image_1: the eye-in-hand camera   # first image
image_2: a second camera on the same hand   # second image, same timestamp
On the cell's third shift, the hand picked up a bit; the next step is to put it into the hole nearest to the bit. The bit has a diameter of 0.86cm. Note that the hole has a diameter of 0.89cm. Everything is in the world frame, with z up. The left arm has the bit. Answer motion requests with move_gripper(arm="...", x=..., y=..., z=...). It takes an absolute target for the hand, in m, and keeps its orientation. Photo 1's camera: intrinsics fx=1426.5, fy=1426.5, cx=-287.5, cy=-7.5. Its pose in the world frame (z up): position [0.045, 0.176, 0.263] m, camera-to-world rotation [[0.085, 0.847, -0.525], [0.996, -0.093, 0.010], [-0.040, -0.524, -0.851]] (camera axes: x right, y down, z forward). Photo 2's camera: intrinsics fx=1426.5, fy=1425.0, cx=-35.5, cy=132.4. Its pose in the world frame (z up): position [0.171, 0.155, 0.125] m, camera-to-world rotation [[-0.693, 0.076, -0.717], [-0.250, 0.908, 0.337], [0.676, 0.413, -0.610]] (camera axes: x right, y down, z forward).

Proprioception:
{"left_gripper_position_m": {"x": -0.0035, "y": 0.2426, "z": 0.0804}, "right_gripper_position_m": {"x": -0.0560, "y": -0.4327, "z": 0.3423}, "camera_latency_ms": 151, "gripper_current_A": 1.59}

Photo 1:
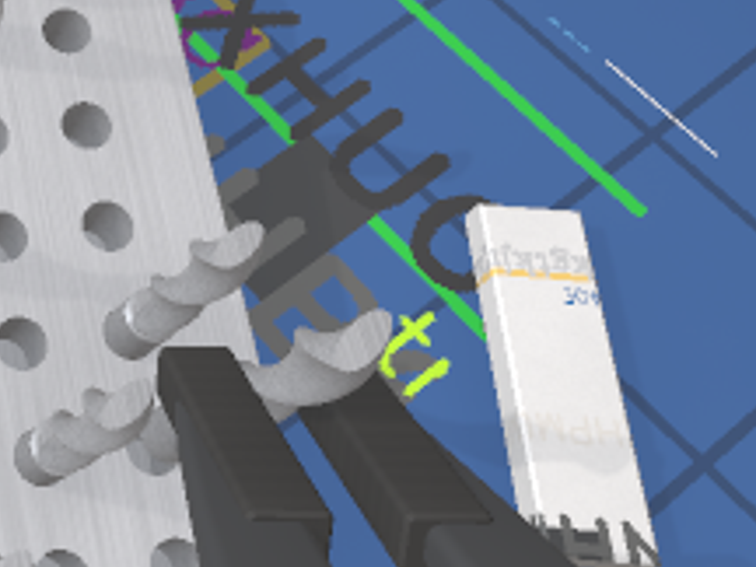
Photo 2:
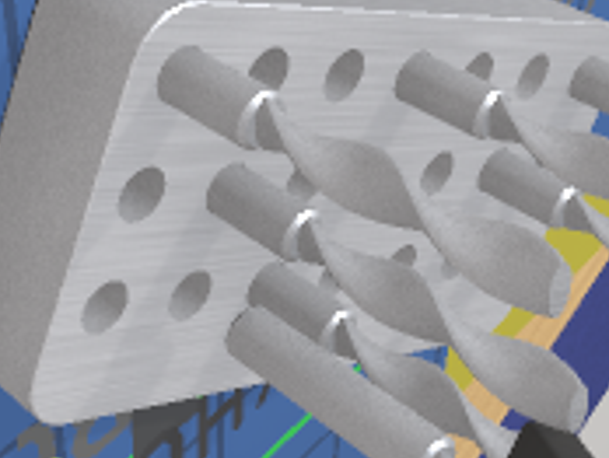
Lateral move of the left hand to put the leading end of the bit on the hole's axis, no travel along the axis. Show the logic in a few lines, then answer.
Now at {"x": -0.0035, "y": 0.2426, "z": 0.0804}
Move by {"x": 0.0005, "y": 0.0005, "z": -0.0001}
x: -0.0035 + 0.0005 = -0.0030
y: 0.2426 + 0.0005 = 0.2431
z: 0.0804 - 0.0001 = 0.0803
Answer: move_gripper(arm="left", x=-0.0030, y=0.2431, z=0.0803)
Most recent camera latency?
151 ms
